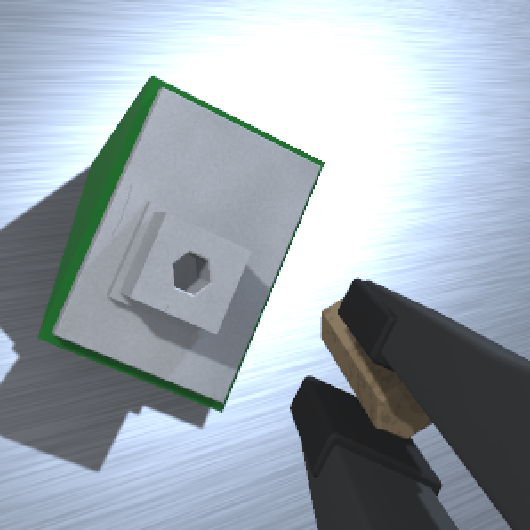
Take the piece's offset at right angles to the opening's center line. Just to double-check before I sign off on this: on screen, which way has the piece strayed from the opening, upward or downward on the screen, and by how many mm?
Downward, 1 mm
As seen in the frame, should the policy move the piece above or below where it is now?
Above
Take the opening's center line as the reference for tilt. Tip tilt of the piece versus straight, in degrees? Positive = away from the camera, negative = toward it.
+2°
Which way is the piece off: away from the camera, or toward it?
away
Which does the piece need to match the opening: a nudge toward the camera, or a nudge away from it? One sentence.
It needs a nudge toward the camera.
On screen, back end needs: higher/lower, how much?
Higher, 21°
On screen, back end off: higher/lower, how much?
Lower, 21°
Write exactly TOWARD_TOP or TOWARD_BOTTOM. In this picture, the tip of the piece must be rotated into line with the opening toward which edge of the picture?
TOWARD_BOTTOM
